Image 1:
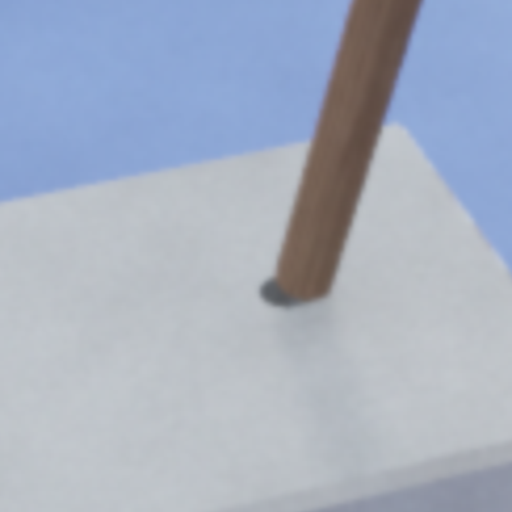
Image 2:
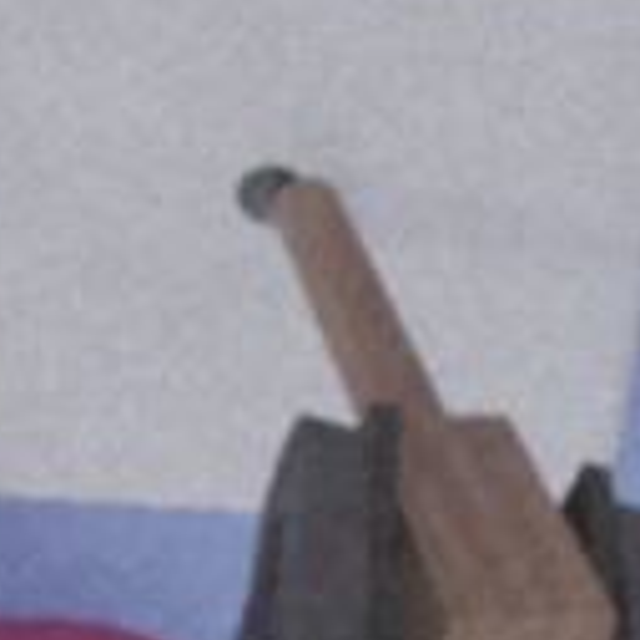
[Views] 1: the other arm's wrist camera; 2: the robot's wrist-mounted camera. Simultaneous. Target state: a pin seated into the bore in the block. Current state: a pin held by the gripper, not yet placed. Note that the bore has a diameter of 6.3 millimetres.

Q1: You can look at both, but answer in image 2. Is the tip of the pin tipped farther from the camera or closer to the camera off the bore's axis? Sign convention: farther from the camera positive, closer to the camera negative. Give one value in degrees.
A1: 15
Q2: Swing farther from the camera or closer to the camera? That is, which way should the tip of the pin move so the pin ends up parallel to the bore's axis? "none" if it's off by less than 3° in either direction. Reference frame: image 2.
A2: closer
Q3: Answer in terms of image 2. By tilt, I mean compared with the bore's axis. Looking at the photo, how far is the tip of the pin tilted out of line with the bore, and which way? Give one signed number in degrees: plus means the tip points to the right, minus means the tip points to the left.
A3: -11°
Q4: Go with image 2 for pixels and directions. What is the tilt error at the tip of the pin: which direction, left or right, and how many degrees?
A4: Left, 11°
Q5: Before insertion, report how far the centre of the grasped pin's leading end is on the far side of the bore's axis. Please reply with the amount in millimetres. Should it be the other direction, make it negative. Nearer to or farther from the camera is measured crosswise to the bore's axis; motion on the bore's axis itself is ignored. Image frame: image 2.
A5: -0.5
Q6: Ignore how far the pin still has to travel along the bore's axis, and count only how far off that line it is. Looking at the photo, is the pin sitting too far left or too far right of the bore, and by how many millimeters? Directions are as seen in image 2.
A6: Too far right, 2.8 mm
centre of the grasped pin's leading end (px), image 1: x=300, y=287
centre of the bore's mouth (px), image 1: x=289, y=290
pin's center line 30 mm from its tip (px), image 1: x=382, y=14
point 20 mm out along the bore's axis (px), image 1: x=273, y=101
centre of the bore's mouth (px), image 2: x=273, y=196
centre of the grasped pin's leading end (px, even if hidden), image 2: x=306, y=207
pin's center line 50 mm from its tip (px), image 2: x=436, y=496
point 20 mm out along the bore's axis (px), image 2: x=259, y=349
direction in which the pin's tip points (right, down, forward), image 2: [-0.20, -0.48, 0.85]
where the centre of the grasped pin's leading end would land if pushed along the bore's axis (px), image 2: x=307, y=194
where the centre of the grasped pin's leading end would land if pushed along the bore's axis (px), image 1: x=302, y=303
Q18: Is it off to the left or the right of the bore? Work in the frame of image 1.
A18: right
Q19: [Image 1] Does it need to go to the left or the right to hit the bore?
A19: left
